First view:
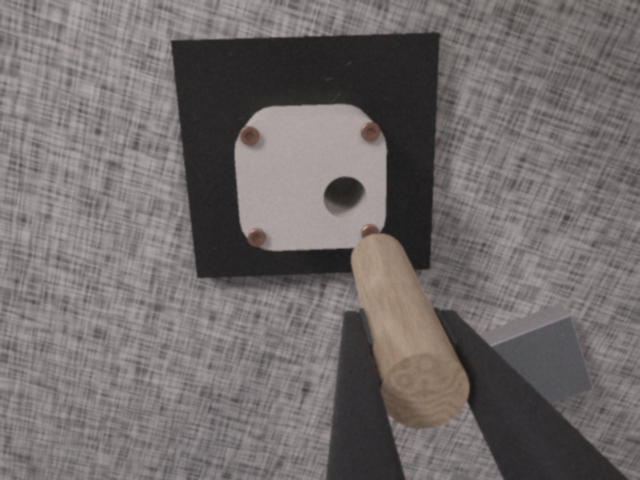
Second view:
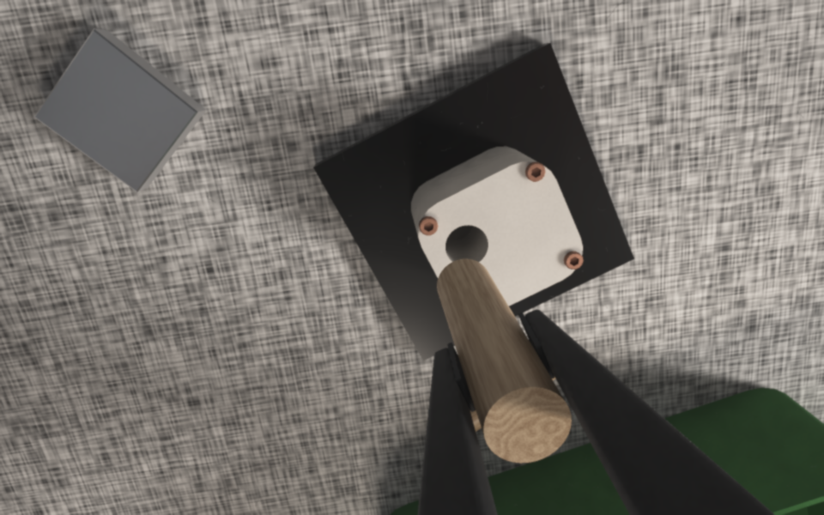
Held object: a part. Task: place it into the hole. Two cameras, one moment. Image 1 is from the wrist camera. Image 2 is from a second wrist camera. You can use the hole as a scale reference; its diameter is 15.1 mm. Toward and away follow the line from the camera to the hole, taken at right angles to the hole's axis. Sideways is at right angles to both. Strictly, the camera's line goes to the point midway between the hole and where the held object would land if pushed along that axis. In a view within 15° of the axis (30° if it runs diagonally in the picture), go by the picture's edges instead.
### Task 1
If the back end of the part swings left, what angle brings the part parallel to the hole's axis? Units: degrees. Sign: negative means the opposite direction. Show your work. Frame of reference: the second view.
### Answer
Tip at (463, 284)
50 mm back along its center line: (508, 384)
If it were straight, that would be at (505, 382)
The difference has a component of 2.2 px right
At about 5.39 px/mm, that's 2.2 / 5.39 = 0.4 mm
Its back end leans asin(0.4 / 50) = 0° that way
=> 0
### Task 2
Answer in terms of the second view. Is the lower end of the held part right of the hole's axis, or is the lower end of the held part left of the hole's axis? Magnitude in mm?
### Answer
left, 5.8 mm
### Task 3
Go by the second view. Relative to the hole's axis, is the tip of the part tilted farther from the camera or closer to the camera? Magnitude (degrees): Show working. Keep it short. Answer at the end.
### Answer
If it were straight, the part would be seen about 23° from end-on
It's seen about 24° from end-on
Its back end leans 24 - 23 = 1° farther from the camera, so its tip points closer to the camera
=> closer, 1 deg
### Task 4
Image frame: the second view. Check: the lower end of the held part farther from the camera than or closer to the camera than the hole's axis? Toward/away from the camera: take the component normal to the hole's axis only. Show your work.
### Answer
The second view: tip at (463, 284), hole at (466, 246)
The first view: tip at (378, 259), hole at (345, 197)
Let g be the gap along the axis, d the offset away from the second view's camera, and s the offset to the right in the second view
s ≈ -5.8 mm
In the second view it looks 8.8 mm out along the axis: 0.34 g + 0.94 d + 0.04 s = 8.8
In the first view it looks 18.8 mm out along the axis: 0.27 g - 0.93 d - 0.27 s = 18.8
Solving: g = 43.2 mm, d = -6.0 mm
=> closer
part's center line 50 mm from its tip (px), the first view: (411, 352)
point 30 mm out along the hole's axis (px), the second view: (483, 276)
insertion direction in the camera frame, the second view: [-0.07, -0.32, 0.95]
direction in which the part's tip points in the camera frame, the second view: [-0.08, -0.33, 0.94]
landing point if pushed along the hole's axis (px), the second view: (444, 238)
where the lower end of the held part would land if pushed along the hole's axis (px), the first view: (361, 214)
